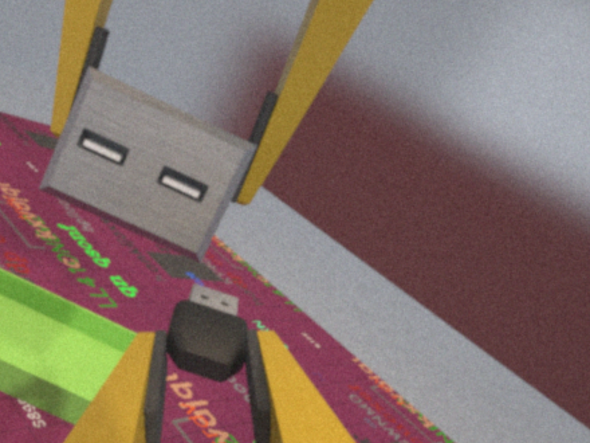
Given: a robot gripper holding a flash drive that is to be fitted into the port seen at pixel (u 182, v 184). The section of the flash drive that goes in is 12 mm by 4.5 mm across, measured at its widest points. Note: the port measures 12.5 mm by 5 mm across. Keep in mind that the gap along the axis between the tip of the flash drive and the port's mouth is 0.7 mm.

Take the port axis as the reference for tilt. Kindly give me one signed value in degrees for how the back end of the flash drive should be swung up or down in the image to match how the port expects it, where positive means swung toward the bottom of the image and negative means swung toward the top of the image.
-11°

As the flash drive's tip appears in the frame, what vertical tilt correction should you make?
Tip tilted down

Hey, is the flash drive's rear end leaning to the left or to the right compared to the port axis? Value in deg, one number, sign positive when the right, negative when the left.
-6

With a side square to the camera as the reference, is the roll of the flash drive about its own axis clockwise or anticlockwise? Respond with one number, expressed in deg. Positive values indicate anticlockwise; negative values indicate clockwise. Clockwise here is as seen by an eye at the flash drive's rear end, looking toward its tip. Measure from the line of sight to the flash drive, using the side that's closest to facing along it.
-11

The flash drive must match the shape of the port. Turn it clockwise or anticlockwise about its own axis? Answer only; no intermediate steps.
clockwise

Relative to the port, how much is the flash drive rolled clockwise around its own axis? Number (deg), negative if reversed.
-7

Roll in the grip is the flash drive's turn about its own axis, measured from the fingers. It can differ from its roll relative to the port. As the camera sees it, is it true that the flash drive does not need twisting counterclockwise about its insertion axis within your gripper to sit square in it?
No

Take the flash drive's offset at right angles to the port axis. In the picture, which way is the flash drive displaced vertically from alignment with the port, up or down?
Down

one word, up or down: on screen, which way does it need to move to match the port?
up
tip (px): (213, 297)
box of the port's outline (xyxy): [155, 164, 209, 204]
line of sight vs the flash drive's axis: 27°
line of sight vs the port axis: 6°
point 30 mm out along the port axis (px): (180, 200)
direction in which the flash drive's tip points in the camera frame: [0.12, -0.40, 0.91]
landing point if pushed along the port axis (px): (213, 296)
